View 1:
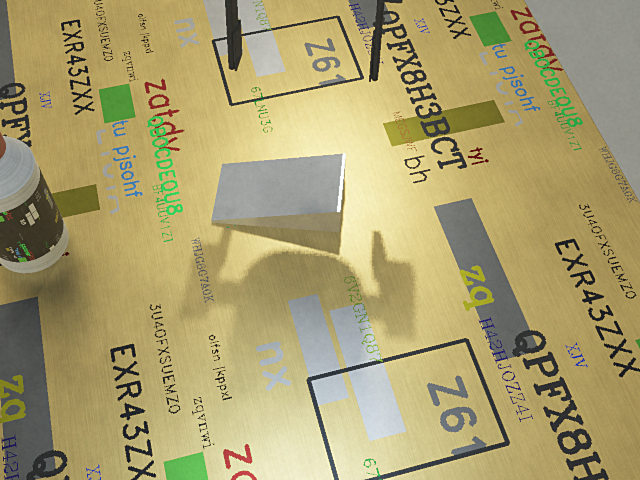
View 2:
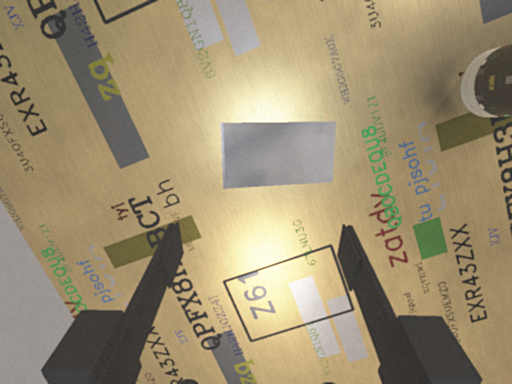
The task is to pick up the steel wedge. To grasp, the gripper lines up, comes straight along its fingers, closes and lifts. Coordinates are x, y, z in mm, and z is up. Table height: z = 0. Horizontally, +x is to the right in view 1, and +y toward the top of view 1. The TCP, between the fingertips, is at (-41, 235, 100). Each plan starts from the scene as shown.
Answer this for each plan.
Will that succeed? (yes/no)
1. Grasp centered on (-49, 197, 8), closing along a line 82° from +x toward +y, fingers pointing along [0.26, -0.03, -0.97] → yes
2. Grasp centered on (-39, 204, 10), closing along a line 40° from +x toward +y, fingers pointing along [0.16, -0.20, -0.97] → no
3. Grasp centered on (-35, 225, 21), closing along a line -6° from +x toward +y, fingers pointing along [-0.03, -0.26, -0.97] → no
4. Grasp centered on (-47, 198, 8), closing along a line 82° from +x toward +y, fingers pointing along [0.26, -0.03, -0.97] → yes
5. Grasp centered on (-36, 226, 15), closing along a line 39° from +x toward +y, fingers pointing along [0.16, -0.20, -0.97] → no
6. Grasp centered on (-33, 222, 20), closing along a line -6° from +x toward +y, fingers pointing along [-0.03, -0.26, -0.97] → no
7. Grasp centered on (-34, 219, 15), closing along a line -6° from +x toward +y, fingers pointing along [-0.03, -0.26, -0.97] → no
